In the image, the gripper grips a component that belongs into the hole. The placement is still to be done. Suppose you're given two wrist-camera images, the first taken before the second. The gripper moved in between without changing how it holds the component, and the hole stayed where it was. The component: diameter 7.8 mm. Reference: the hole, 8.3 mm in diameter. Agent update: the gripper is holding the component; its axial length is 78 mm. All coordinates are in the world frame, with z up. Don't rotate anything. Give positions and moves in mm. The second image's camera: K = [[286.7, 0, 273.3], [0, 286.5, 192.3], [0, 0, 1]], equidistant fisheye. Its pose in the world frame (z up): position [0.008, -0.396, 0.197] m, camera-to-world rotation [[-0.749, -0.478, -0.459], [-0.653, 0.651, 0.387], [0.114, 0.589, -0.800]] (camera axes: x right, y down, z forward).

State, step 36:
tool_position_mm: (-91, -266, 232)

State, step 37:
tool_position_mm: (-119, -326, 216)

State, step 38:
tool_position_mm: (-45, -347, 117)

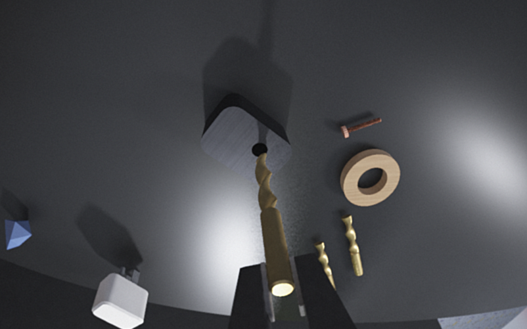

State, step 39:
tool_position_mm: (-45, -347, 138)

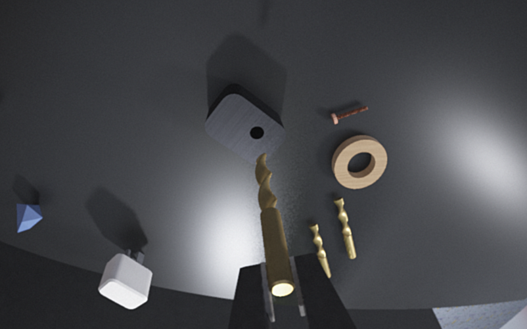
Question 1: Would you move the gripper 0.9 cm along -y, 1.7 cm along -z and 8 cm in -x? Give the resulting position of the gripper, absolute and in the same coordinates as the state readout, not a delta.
(-125, -356, 121)
